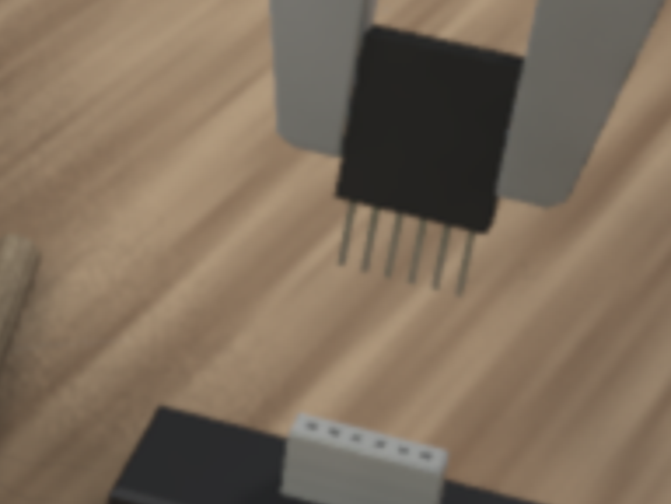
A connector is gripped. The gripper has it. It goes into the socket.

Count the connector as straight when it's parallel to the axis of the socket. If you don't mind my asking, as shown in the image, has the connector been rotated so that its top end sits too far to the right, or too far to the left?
Its top end sits 3° too far to the right.

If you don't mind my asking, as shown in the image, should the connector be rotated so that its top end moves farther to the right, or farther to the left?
Its top end should move 3° farther to the left.

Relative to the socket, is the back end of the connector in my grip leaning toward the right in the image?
Yes

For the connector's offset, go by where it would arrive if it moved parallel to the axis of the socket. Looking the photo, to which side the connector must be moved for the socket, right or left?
Left

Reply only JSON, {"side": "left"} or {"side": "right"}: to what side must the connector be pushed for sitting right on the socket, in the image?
{"side": "left"}

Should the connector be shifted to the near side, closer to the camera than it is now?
Yes

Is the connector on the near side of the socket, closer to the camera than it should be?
No

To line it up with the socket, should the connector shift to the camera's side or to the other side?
the camera's side

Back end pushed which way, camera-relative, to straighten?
Toward the camera.

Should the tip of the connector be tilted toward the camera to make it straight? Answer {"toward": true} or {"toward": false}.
{"toward": false}

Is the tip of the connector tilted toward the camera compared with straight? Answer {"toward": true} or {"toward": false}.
{"toward": true}
